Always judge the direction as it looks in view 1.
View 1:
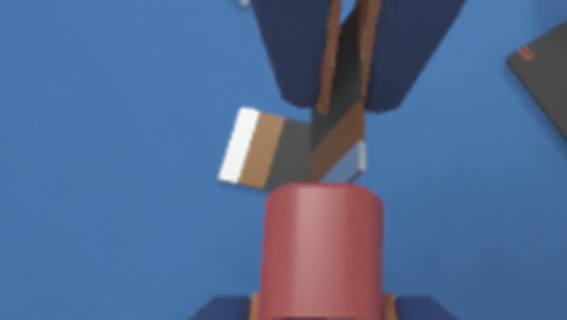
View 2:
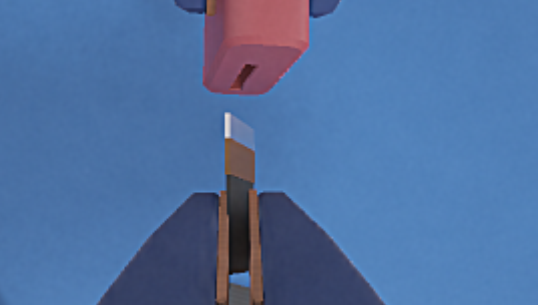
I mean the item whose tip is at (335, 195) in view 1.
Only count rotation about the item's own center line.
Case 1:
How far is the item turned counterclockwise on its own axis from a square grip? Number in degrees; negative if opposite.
-15
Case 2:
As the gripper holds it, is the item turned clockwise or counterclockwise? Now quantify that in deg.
Clockwise, 15°
